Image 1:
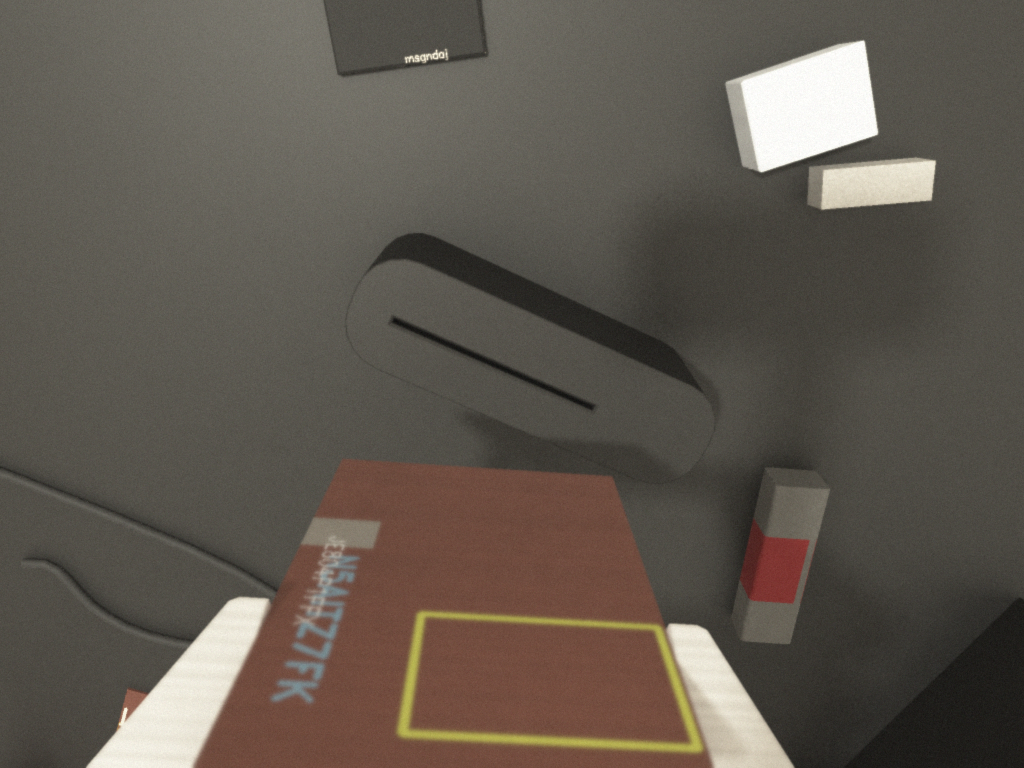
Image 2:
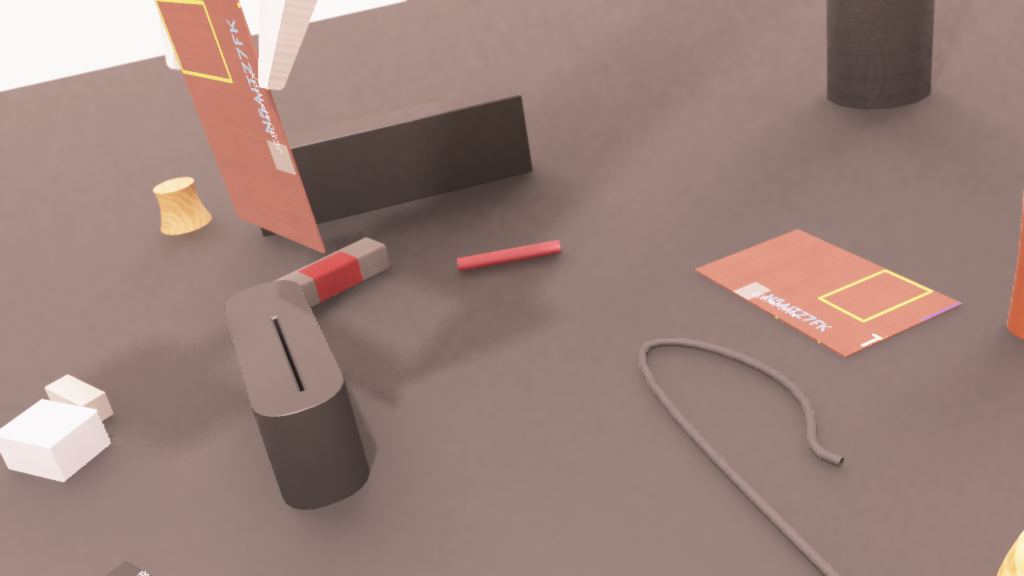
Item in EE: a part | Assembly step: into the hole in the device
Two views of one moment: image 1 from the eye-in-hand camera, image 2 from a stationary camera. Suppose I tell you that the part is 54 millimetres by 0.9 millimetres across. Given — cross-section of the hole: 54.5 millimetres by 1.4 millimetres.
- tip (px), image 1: (478, 469)
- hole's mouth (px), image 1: (495, 366)
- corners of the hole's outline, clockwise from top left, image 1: (397, 320), (591, 405), (589, 410), (394, 325)
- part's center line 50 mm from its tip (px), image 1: (470, 615)
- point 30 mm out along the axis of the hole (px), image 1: (493, 414)
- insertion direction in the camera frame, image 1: [-0.01, -0.35, 0.94]
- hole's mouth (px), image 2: (287, 350)
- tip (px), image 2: (279, 234)
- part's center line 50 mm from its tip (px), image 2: (223, 82)
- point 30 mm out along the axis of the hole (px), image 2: (262, 270)
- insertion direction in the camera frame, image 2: [0.16, 0.87, 0.46]
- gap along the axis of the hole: 4.00 cm
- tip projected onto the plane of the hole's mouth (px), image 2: (311, 342)
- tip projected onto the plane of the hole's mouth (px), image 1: (483, 395)
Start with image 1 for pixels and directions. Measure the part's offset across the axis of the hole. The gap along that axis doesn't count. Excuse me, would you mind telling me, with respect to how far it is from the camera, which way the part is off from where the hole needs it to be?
Too far from the camera
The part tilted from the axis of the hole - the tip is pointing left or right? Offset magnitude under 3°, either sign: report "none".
none
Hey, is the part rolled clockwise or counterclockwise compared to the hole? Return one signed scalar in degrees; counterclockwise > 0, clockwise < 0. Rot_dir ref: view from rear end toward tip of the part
21
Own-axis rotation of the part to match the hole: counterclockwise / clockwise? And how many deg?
clockwise, 21°
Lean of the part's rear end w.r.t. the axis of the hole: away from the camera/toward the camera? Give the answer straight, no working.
toward
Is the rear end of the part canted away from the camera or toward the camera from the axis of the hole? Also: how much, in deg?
toward, 3°
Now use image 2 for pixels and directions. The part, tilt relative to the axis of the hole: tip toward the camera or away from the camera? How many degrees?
away, 1°
